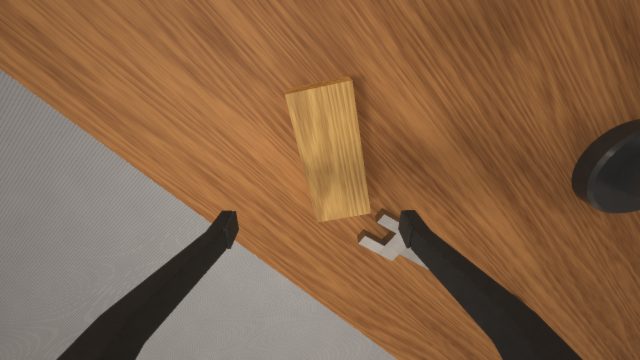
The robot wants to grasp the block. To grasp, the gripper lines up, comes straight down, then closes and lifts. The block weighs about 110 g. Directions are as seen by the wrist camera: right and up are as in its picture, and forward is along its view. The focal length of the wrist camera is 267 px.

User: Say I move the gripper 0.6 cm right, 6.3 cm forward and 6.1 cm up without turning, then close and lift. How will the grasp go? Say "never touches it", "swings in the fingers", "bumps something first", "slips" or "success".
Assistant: success
